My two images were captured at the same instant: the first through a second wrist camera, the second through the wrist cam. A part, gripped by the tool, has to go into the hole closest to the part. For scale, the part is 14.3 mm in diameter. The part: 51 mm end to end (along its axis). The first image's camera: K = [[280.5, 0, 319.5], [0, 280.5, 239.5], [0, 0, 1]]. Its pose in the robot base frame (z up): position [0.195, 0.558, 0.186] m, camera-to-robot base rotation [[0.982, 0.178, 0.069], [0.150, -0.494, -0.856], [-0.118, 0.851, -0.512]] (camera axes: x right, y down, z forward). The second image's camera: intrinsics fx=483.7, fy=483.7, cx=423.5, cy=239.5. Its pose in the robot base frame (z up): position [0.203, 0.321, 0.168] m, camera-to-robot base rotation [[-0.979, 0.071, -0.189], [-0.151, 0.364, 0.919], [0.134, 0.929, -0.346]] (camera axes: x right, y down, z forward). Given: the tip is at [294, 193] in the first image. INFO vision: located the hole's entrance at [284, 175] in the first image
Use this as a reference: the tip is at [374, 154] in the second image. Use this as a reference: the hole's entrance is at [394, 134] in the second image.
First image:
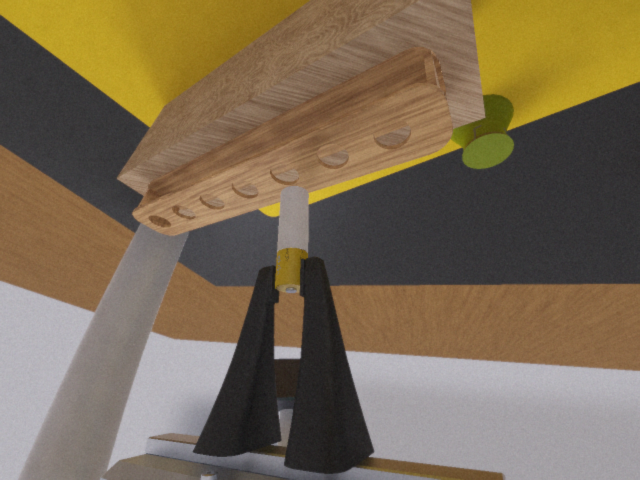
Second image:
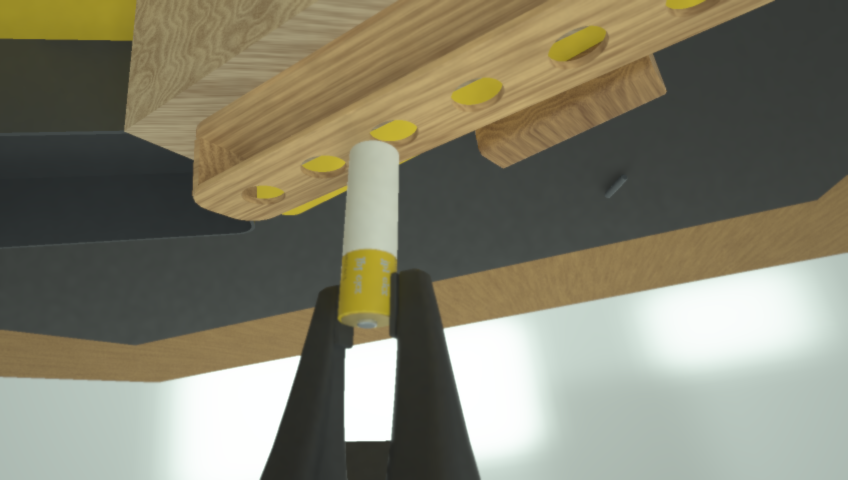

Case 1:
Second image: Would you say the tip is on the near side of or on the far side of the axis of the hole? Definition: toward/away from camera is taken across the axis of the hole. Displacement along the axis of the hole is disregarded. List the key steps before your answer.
The second image: tip at [374, 154], hole at [394, 134]
The first image: tip at [294, 193], hole at [284, 175]
Let g be the gap along the axis, d the offset away from the second image's camera, and s the offset to the right in the second image
s ≈ -6.5 mm
In the second image it looks 5.0 mm out along the axis: 0.84 g + 0.54 d + 0.01 s = 5.0
In the first image it looks 7.7 mm out along the axis: 0.74 g - 0.65 d + 0.18 s = 7.7
Solving: g = 8.5 mm, d = -3.9 mm
So: near side
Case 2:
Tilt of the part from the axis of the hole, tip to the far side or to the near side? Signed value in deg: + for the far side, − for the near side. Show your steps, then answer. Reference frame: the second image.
If it were straight, the part would be seen about 59° from end-on
It's seen about 54° from end-on
Its back end leans 59 - 54 = 5° to the near side, so its tip points to the far side
So: 5
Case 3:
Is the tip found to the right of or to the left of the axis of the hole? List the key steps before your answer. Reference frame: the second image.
Tip at [374, 154], hole at [394, 134]
Gap along the axis ≈ 8.5 mm
Pushed straight in, it lands at [371, 129]
Its miss has a component of 21.6 px left
Scale that way ≈ 3.31 px/mm
Offset = 21.6 / 3.31 = 6.5 mm
So: left
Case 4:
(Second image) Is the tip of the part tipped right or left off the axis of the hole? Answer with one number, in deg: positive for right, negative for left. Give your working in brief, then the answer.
Tip at [374, 154]
50 mm back along its center line: [367, 320]
If it were straight, that would be at [393, 323]
The difference has a component of 25.1 px left
At about 3.98 px/mm, that's 25.1 / 3.98 = 6.3 mm
Its back end leans asin(6.3 / 50) = 7° that way, so its tip points right
So: 7
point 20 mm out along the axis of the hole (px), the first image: [277, 205]
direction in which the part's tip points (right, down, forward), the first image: [-0.01, -0.90, 0.43]
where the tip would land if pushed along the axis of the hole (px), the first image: [297, 181]
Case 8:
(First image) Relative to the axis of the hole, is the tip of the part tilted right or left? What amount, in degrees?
left, 8°
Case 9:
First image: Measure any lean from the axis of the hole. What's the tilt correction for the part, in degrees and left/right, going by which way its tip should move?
8° right
